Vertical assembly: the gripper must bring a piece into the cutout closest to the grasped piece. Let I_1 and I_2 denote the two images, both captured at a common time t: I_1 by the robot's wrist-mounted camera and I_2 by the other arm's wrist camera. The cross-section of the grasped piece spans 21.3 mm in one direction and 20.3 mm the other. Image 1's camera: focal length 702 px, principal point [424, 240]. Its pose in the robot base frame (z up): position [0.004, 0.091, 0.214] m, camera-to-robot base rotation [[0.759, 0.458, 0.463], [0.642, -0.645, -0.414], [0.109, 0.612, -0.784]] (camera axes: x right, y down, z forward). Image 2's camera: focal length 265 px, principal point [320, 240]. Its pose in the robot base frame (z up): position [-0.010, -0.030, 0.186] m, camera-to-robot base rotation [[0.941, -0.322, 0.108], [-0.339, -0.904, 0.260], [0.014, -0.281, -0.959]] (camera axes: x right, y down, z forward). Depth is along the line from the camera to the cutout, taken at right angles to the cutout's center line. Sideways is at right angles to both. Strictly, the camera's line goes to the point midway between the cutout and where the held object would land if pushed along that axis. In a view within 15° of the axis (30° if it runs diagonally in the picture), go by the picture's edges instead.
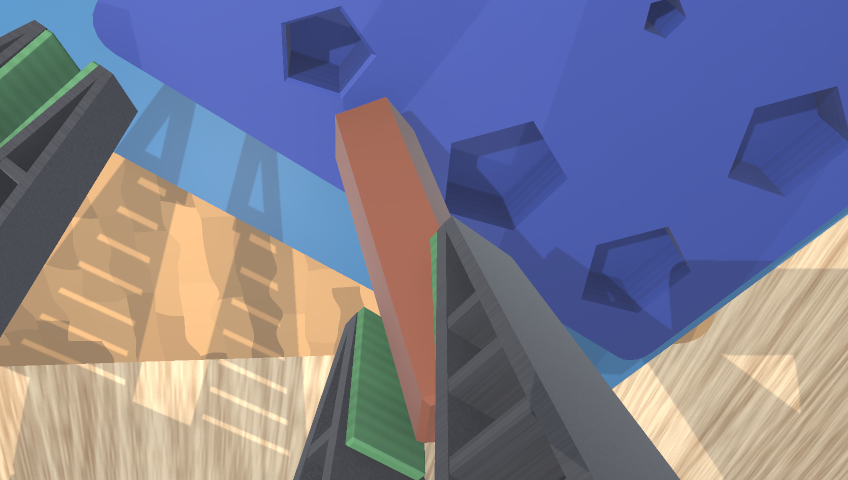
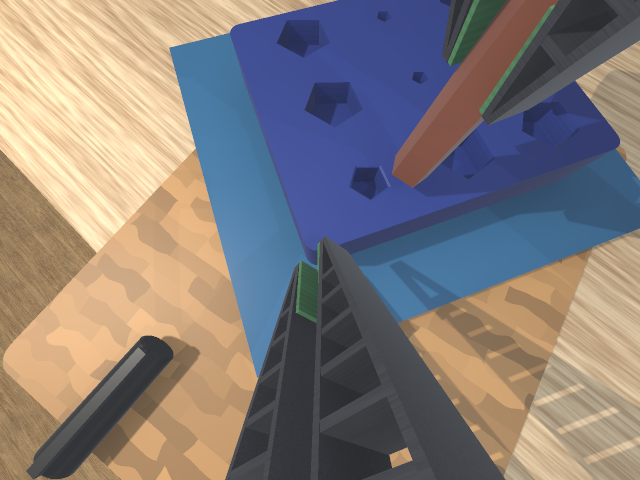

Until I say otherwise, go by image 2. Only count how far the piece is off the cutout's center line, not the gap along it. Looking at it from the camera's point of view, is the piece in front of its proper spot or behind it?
behind
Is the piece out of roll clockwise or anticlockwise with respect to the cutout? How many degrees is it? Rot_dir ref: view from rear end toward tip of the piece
Anticlockwise, 1 degree
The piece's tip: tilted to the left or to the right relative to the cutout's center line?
Left
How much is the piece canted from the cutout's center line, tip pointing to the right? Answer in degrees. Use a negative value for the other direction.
-7
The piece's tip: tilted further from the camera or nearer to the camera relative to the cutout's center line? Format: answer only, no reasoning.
Nearer
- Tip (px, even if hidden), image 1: [370, 131]
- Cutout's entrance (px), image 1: [325, 54]
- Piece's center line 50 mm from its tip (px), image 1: [420, 271]
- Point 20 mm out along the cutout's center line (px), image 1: [325, 89]
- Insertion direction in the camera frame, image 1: [-0.11, -0.61, 0.78]
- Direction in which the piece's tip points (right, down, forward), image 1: [-0.26, -0.68, 0.68]
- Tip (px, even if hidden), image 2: [407, 171]
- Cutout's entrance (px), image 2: [369, 180]
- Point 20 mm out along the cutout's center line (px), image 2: [376, 161]
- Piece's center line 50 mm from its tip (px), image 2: [472, 94]
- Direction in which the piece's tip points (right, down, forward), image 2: [-0.19, 0.35, 0.92]
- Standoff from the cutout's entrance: 10.1 mm
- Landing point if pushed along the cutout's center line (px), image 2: [402, 180]
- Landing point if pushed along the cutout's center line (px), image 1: [368, 112]
